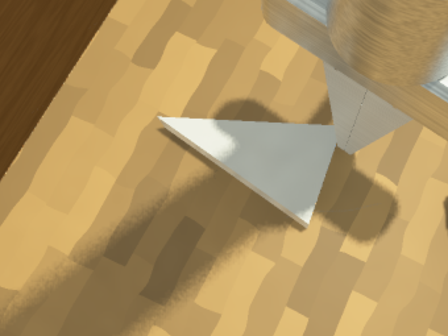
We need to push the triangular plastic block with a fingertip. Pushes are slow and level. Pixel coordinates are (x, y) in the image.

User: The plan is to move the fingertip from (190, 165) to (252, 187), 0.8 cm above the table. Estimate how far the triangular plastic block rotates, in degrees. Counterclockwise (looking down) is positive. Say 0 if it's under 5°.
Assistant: 0
